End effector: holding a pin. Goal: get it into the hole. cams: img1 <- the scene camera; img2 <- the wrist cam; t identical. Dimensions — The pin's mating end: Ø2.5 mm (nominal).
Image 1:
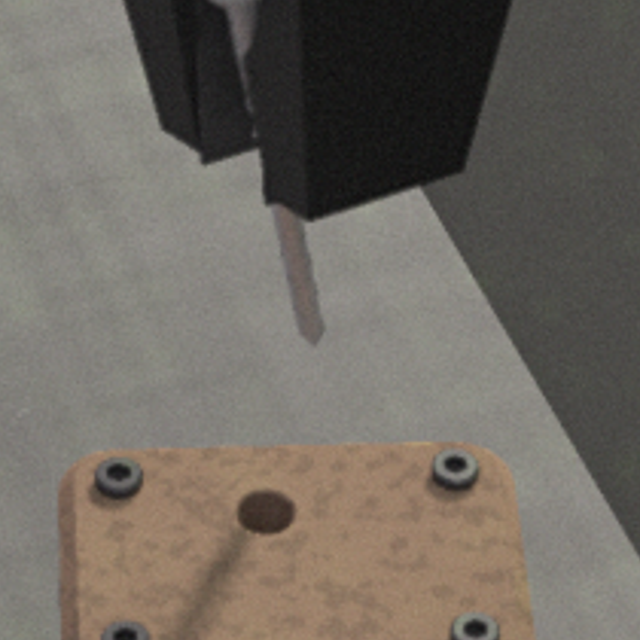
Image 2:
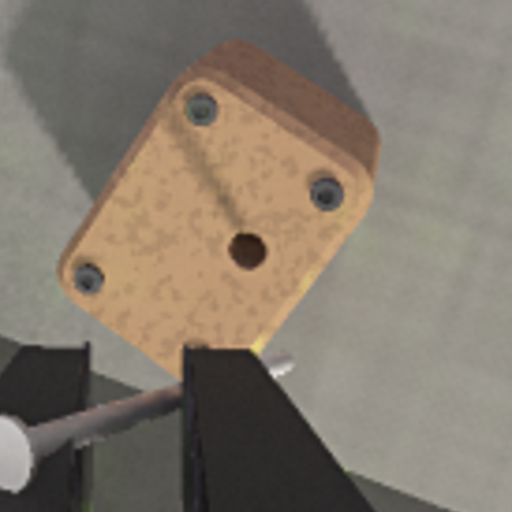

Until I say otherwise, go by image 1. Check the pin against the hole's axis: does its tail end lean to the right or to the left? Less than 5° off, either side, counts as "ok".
Left
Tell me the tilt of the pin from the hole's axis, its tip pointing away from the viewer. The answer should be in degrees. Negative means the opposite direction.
20
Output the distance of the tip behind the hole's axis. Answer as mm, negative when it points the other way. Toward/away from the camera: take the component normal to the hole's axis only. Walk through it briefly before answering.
Image 1: tip at [315, 344], hole at [265, 511]
Image 2: tip at [292, 358], hole at [247, 250]
Let g be the gap along the axis, d the offset away from image 1's camera, and s the offset to the right in image 1
s ≈ 4.0 mm
In image 1 it looks 15.1 mm out along the axis: 0.68 g + 0.74 d - 0.01 s = 15.1
In image 2 it looks 10.9 mm across the axis (right is positive): 0.97 d - 0.24 s = 10.9
Solving: g = 9.0 mm, d = 12.2 mm
=> 12.2
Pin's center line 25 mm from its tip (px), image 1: [288, 219]
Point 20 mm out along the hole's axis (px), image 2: [219, 306]
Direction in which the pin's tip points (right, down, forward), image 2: [0.50, 0.13, 0.86]
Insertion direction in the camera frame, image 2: [0.32, -0.17, 0.93]
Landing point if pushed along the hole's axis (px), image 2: [301, 329]
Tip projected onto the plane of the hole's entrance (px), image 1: [312, 415]
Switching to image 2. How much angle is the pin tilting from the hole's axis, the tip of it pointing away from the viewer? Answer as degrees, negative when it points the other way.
13
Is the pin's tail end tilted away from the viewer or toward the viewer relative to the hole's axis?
Toward
